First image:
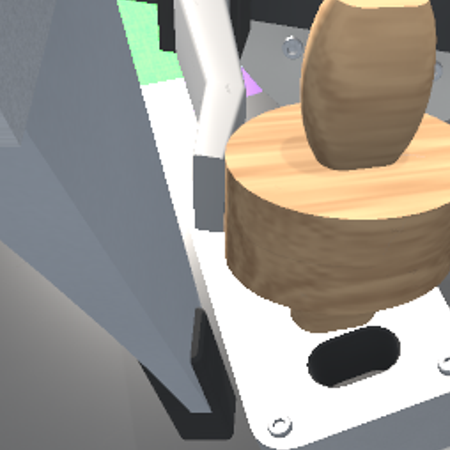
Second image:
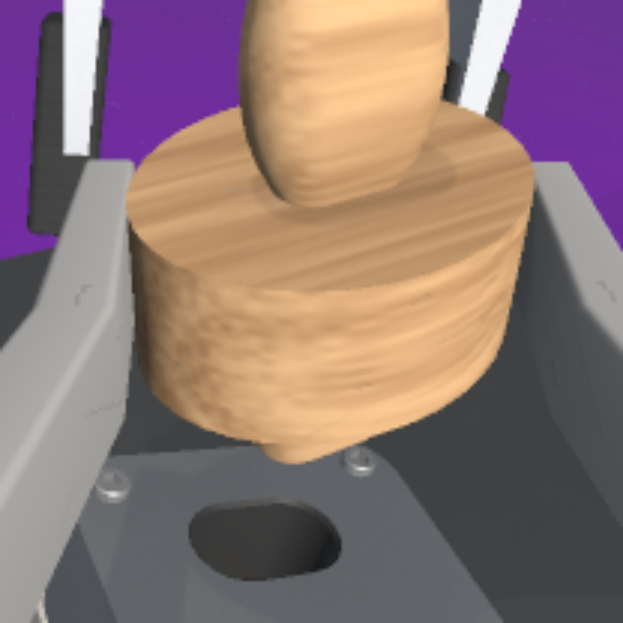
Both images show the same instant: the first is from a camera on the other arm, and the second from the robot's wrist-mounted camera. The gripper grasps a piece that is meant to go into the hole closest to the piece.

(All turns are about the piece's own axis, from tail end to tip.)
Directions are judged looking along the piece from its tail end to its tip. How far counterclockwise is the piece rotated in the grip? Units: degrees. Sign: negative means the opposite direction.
+25
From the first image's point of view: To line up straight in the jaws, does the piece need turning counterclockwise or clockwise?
clockwise
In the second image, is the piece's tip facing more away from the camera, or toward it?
away
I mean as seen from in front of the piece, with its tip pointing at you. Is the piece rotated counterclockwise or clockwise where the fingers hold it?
clockwise
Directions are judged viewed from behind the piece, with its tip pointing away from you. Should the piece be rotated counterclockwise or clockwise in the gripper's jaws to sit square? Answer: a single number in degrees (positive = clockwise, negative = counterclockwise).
+25
